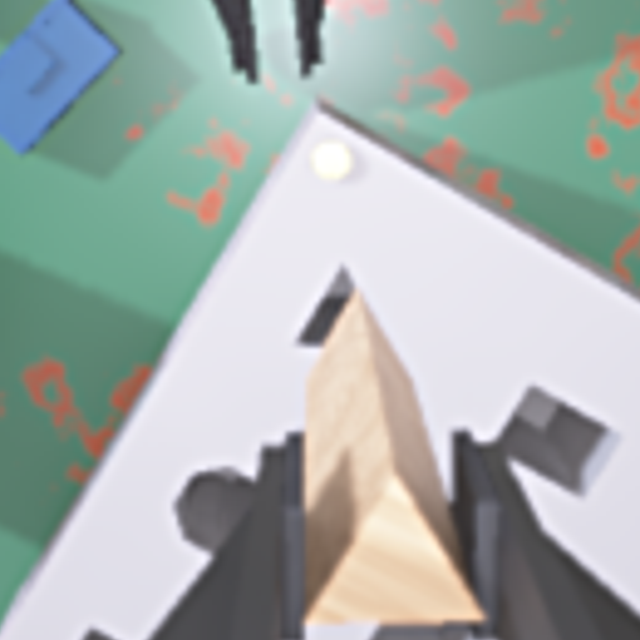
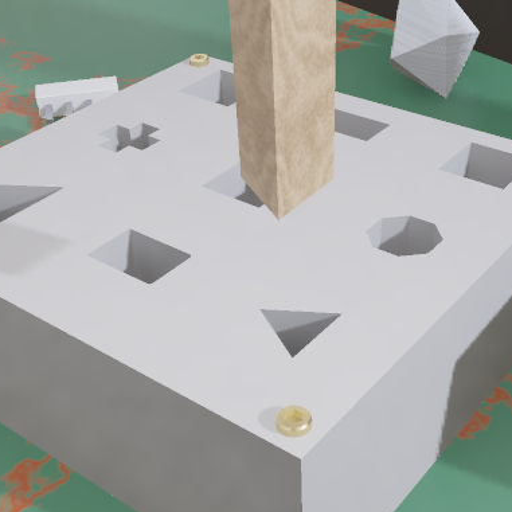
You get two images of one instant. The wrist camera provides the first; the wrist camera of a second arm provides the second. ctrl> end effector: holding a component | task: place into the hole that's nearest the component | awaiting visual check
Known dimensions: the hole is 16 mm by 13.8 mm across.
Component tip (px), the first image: (358, 348)
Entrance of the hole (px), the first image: (342, 318)
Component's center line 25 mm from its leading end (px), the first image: (365, 391)
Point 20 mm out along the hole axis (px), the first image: (345, 345)
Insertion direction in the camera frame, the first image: [0.02, 0.00, 1.00]
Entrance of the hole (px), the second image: (298, 326)
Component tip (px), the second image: (284, 191)
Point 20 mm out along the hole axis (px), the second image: (296, 234)
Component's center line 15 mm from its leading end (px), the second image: (281, 101)
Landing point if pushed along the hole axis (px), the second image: (288, 330)
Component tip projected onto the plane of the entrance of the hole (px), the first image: (352, 309)

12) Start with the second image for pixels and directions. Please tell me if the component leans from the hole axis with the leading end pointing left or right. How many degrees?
0.0 degrees

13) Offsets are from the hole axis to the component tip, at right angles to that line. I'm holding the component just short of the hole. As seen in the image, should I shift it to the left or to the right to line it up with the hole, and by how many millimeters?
To the right, 1.8 mm

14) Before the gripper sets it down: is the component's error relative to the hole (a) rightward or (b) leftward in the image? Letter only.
b

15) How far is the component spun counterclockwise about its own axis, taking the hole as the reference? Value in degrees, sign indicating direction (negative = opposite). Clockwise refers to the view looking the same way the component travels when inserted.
+1.5

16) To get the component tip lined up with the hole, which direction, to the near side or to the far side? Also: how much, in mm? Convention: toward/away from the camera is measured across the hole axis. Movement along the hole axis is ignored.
1.2 mm to the far side

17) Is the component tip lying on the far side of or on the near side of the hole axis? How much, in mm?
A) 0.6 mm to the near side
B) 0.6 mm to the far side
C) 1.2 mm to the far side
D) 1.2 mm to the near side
D
